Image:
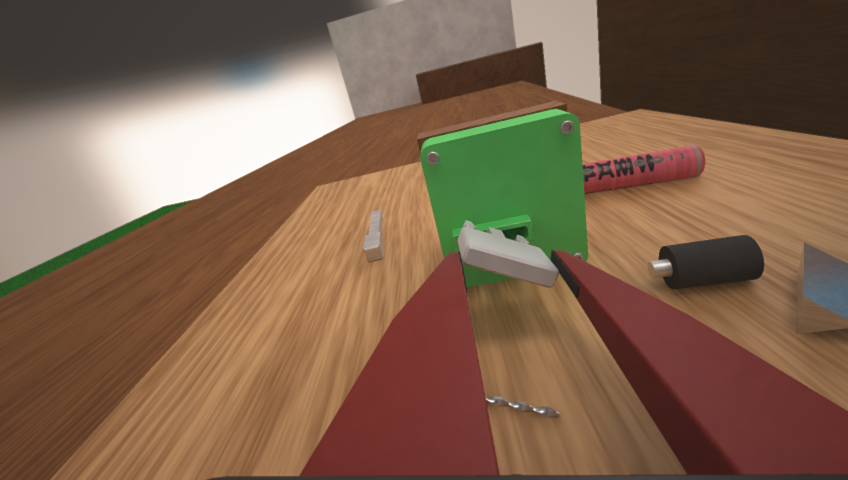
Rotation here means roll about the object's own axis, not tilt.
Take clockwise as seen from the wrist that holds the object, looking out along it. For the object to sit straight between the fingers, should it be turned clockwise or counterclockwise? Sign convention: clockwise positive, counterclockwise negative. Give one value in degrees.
-18
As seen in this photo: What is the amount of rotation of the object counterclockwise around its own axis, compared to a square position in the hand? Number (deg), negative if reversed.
-18
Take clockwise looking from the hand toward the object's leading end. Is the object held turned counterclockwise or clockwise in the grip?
clockwise
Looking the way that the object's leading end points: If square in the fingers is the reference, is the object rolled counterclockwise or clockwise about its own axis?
clockwise
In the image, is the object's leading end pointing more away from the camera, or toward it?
away
